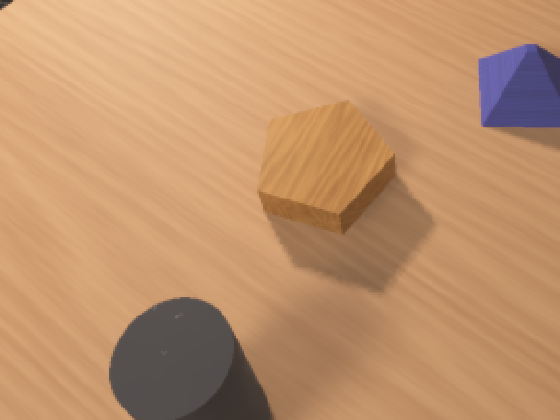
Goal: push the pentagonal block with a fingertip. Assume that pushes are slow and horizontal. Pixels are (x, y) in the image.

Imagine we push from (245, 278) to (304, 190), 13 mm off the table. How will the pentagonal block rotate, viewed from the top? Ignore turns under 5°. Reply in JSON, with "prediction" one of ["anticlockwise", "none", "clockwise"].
{"prediction": "none"}
